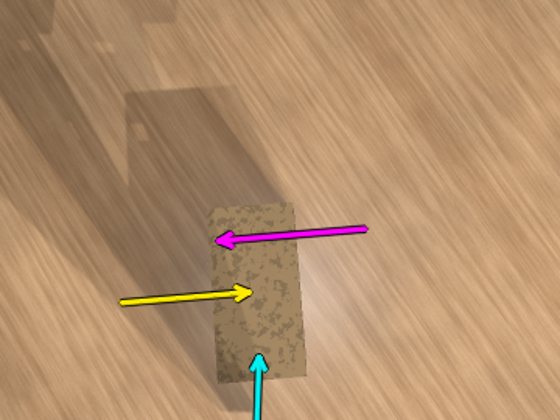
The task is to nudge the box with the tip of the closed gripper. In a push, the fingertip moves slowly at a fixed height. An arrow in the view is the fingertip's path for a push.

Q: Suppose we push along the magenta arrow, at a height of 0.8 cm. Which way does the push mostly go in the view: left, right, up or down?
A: left

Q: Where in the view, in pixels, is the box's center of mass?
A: [259, 291]

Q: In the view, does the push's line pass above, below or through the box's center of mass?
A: Above it

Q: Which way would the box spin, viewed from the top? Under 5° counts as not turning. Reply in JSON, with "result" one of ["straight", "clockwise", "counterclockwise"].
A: {"result": "counterclockwise"}
